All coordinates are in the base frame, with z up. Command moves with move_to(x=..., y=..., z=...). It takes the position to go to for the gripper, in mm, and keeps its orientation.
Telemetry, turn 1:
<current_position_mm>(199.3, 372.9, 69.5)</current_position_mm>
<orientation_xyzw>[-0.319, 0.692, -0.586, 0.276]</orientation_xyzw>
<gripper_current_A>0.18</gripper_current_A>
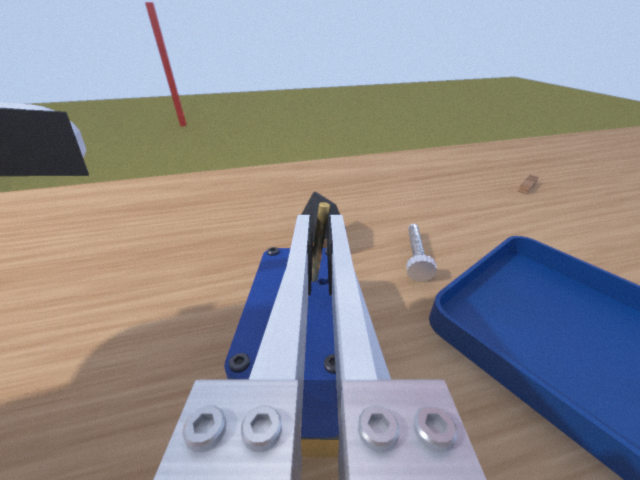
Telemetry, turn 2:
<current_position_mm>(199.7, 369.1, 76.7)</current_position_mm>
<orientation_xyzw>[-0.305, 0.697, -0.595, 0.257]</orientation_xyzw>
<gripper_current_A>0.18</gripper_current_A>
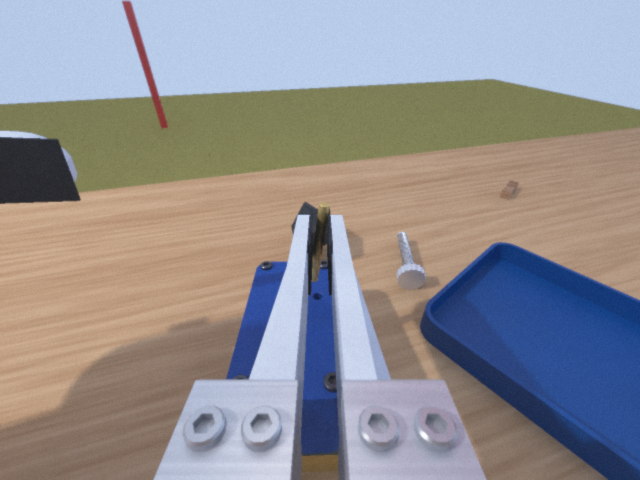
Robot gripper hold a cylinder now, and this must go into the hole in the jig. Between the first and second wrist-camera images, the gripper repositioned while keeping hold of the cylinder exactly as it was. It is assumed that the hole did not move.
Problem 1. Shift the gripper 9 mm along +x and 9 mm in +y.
move_to(x=208.7, y=378.1, z=76.7)
